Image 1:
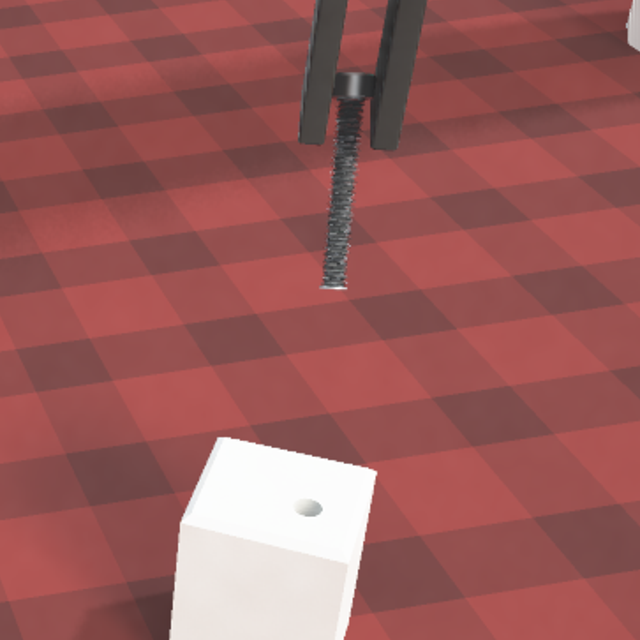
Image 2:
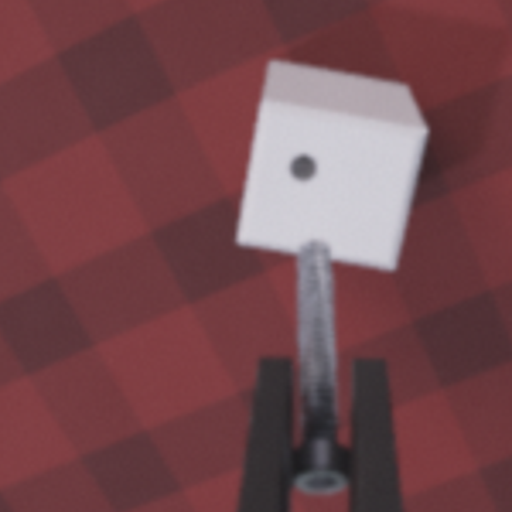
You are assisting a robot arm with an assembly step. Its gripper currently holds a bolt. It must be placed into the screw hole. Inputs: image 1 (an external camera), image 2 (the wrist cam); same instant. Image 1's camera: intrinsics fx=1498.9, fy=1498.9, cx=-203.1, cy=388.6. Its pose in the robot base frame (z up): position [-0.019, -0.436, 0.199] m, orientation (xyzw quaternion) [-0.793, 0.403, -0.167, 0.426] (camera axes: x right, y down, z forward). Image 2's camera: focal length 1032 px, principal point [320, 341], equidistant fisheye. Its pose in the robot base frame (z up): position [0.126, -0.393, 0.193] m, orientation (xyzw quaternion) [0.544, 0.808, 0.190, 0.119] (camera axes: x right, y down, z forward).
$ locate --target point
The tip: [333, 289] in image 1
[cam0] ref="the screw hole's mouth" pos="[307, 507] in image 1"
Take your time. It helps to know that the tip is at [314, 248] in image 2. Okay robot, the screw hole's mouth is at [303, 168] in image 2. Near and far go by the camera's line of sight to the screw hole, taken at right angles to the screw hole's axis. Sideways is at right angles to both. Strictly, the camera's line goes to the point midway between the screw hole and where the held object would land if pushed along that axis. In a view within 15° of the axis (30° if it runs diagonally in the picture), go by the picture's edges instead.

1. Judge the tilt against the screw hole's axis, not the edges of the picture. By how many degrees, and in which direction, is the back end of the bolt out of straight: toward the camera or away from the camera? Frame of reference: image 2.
31°, away from the camera
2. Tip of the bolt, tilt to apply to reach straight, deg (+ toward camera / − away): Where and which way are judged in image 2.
-31°
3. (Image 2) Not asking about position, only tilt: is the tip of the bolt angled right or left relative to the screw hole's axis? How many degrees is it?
left, 1°
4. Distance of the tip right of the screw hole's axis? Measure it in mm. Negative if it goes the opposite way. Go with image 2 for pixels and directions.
1
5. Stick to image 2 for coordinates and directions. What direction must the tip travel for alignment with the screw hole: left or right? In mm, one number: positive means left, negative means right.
1
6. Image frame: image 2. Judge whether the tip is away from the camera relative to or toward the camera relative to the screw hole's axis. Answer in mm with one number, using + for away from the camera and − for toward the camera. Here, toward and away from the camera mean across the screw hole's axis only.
-3
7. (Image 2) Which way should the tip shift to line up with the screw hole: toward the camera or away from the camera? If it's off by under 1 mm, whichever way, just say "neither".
away
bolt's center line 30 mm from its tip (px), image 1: [353, 77]
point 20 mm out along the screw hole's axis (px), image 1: [323, 408]
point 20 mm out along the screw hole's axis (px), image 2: [303, 208]
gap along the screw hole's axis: 43 mm
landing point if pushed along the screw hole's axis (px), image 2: [312, 152]
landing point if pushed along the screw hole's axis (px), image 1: [298, 516]
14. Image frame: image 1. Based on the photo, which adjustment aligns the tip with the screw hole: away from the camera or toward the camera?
away
